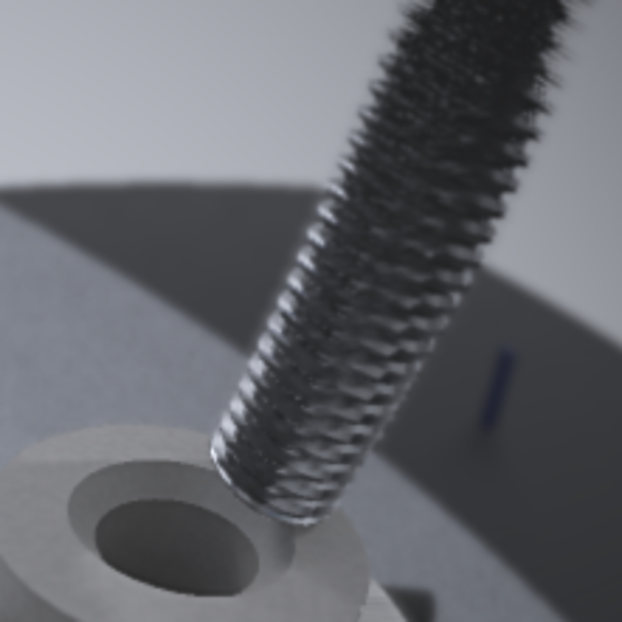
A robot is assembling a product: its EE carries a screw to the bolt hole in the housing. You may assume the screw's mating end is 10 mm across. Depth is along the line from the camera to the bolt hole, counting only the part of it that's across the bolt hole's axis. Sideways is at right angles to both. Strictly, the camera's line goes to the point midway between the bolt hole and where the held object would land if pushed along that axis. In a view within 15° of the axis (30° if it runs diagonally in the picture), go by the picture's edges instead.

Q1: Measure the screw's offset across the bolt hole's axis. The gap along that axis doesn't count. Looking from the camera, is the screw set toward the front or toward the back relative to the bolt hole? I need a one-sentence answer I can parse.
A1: It is set toward the back.
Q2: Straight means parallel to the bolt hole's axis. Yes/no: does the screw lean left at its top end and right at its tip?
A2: no
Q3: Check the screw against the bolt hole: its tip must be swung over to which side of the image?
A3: Right
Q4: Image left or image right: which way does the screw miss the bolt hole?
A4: Image right
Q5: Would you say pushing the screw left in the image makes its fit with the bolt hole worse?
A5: No
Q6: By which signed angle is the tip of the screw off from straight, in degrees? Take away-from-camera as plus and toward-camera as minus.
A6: +7°
